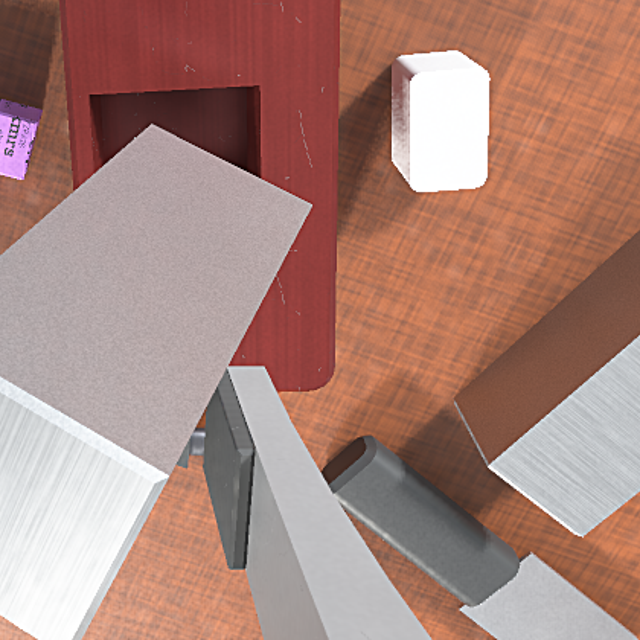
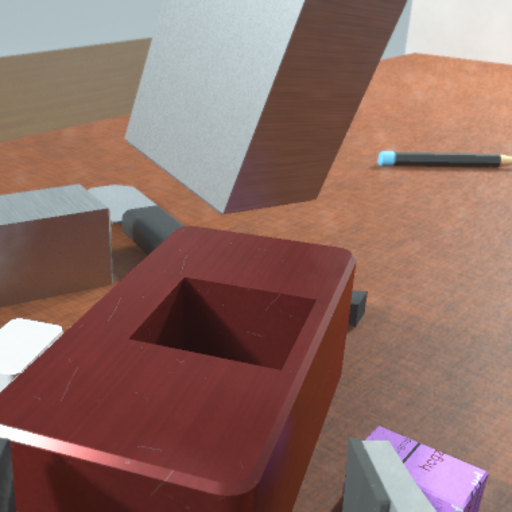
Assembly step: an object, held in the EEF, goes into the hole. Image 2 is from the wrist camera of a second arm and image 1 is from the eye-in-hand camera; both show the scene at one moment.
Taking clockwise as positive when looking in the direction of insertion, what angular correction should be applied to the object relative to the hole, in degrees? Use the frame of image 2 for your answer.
-25°
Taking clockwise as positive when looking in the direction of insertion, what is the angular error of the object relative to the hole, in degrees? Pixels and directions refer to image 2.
25°
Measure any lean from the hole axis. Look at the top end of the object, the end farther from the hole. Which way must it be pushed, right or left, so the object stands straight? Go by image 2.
Left
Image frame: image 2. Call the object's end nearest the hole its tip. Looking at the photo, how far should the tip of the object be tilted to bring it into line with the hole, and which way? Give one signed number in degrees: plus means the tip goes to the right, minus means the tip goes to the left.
17°
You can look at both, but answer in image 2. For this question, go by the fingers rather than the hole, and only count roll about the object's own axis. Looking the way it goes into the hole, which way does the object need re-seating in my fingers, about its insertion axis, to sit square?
Counterclockwise
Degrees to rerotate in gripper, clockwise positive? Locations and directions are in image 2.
-20°
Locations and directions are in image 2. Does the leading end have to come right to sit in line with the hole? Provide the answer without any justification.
Yes
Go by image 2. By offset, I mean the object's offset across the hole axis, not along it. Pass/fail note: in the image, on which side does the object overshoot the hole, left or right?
Left
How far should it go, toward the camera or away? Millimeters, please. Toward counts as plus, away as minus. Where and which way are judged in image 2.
+2.0 mm
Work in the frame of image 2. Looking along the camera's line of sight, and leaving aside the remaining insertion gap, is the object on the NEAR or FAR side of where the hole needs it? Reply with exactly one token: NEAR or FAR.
FAR
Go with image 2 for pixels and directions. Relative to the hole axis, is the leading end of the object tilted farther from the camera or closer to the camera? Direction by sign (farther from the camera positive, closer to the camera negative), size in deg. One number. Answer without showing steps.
5
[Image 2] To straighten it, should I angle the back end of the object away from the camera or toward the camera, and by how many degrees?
Away from the camera, 5 degrees
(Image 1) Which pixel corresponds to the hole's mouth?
[176, 171]
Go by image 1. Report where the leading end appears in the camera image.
[197, 233]
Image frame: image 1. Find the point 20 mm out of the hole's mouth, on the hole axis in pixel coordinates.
[178, 200]
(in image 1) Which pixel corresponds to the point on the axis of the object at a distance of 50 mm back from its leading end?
[104, 356]
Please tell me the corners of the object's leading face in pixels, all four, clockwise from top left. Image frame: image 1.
[156, 129], [306, 205], [237, 333], [100, 259]
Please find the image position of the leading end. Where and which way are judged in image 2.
[220, 173]
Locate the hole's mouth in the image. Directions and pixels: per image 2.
[227, 318]
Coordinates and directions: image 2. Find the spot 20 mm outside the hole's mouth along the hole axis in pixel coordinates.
[230, 244]
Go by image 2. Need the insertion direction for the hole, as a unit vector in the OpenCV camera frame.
[-0.01, 0.88, 0.48]
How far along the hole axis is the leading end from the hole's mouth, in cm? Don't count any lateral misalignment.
3.65 cm
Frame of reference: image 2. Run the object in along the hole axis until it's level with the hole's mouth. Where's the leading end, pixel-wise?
[216, 314]
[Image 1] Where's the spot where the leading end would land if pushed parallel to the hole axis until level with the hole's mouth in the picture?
[191, 174]
